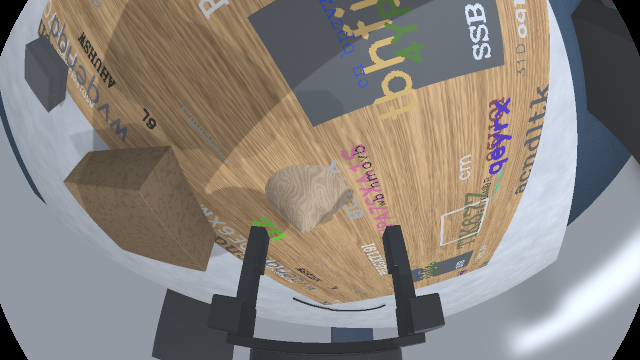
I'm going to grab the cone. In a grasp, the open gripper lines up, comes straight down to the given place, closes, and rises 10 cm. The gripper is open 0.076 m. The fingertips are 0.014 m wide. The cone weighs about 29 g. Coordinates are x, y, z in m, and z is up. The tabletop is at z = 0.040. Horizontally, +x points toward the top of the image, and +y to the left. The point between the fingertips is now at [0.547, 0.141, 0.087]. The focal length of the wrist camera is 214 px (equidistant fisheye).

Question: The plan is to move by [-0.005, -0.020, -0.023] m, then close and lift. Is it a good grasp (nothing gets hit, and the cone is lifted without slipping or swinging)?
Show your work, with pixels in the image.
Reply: Open fingertips: [300, 210] and [401, 208]
Their height above the table: 0.024 m
Way in: a finger hits the cone at [299, 225].
Answer: No.

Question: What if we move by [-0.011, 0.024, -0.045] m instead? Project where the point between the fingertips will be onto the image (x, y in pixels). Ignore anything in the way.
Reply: [296, 193]

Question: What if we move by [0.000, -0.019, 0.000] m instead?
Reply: [356, 233]

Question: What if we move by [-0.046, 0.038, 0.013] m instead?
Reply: [276, 275]

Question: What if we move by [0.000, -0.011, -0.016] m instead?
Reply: [341, 213]

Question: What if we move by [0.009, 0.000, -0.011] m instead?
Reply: [326, 210]

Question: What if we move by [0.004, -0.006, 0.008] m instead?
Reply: [336, 241]

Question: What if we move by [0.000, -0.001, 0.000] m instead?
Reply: [327, 233]
